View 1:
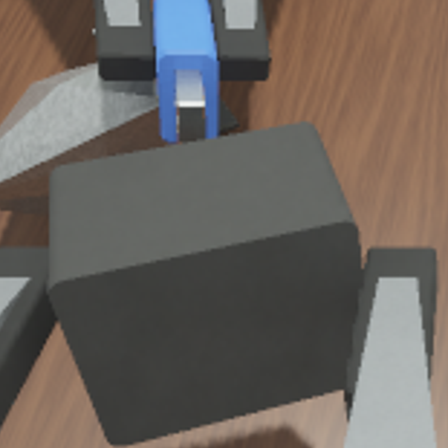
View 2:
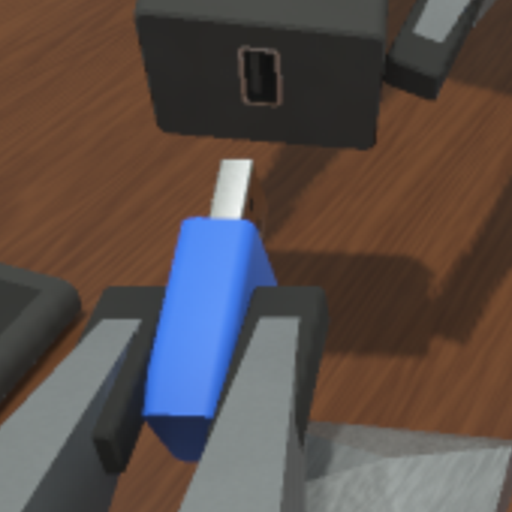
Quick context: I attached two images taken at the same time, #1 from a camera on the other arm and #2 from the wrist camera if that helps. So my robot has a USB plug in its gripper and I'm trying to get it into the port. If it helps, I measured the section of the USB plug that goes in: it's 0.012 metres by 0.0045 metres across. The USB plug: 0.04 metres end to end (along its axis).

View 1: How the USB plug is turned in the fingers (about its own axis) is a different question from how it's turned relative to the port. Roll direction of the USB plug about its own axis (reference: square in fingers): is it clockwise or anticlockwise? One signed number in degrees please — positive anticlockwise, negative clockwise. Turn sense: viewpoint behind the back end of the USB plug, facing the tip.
-1
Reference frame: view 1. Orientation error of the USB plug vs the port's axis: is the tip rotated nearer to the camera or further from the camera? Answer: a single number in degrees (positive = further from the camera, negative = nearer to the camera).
+1
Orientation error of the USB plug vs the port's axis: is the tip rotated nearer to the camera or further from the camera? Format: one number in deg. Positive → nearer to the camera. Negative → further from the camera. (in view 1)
-1
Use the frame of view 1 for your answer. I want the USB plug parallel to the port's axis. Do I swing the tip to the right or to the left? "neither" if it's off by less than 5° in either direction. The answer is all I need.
neither
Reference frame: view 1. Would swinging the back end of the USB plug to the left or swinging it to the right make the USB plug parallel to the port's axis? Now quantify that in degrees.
3° left
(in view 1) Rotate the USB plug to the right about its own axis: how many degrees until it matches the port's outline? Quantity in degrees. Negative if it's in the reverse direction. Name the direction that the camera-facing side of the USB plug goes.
-9
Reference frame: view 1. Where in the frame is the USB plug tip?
(192, 135)
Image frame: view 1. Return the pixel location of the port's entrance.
(206, 209)
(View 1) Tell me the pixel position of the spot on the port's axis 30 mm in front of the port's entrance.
(186, 112)
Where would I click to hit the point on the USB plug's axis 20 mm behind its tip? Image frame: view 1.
(186, 77)
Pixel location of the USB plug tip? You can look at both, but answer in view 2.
(246, 183)
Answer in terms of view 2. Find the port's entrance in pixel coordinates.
(260, 77)
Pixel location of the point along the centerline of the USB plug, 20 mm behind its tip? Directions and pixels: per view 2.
(222, 301)
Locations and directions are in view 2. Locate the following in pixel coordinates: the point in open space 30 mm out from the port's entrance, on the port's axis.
(241, 240)
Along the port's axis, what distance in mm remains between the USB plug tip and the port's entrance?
20.6 mm
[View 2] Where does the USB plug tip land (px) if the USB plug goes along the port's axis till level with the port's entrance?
(259, 74)
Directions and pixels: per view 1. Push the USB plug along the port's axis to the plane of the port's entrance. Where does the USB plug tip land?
(207, 204)
